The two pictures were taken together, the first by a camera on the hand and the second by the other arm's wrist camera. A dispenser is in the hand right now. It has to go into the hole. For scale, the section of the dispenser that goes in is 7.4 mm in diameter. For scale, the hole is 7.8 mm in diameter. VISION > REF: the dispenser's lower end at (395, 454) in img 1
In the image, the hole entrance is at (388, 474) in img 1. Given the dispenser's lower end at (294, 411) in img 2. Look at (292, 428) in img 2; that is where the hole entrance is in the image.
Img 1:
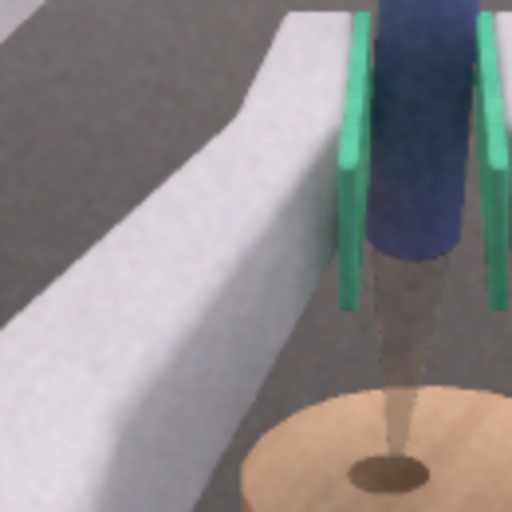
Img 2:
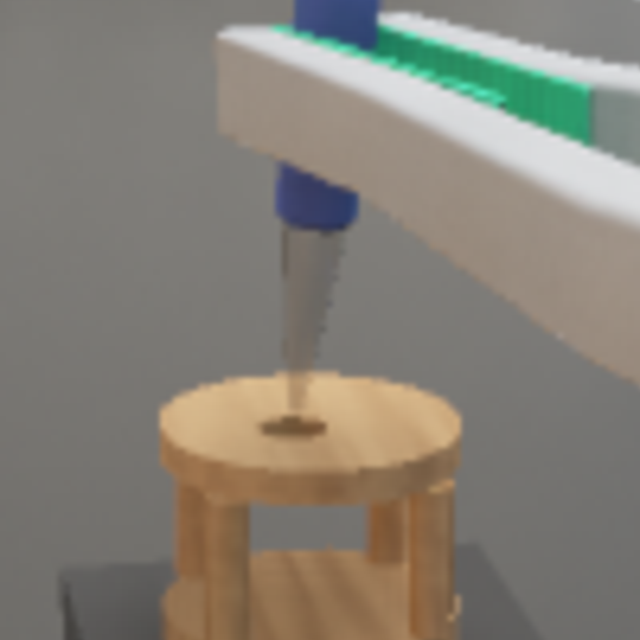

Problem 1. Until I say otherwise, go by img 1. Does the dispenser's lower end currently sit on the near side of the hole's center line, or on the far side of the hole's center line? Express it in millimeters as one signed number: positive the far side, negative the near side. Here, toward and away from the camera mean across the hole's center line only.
0.6
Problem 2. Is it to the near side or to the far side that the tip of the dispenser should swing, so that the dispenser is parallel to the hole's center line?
Near side
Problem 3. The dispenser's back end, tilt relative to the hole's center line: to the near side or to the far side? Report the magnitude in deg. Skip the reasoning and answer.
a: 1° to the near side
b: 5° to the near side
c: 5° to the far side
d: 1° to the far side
b
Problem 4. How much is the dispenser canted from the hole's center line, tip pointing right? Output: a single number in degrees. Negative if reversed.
-4
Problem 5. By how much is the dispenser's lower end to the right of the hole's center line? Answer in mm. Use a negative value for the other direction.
0.6
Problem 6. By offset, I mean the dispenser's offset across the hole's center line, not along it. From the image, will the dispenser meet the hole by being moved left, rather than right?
Yes
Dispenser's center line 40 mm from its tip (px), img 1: (424, 61)
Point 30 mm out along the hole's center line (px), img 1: (387, 173)
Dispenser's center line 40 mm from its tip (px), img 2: (331, 61)
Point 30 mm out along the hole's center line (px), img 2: (291, 165)
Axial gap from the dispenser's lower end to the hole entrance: 1.7 mm
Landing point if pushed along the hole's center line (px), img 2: (294, 425)
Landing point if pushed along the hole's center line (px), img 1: (395, 471)
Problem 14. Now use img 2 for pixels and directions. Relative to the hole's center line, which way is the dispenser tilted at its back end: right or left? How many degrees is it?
Right, 6°
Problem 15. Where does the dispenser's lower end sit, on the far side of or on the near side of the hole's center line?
Far side
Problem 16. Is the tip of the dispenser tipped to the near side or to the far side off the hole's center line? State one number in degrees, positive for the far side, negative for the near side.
2
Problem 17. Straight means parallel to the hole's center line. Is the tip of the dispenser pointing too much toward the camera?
No
